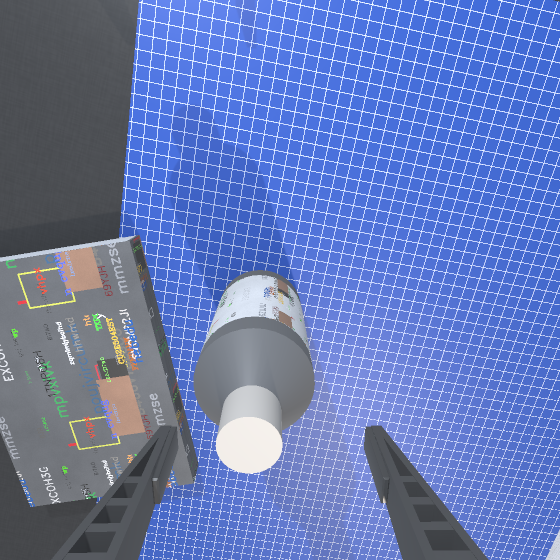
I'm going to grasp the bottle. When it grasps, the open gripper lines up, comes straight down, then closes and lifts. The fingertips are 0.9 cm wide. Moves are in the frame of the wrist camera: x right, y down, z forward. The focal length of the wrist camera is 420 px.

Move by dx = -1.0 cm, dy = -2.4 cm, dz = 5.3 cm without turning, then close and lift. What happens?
The fingers miss it, and close on air.

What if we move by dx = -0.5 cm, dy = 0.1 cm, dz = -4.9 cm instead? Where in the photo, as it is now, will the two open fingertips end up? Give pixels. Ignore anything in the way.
(101, 526) and (386, 524)

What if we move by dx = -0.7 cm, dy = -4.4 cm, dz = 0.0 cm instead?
(157, 307) and (344, 308)

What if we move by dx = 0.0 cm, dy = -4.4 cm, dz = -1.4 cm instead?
(166, 310) and (373, 311)

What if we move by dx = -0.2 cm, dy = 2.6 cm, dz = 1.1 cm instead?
(180, 497) and (354, 496)

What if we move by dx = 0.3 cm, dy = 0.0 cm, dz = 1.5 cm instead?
(195, 422) and (364, 422)

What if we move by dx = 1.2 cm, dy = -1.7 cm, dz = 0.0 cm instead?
(213, 387) and (399, 388)

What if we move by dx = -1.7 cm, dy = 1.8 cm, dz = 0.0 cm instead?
(128, 489) and (314, 489)

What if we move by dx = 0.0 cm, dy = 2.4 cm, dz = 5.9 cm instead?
(207, 441) and (339, 440)
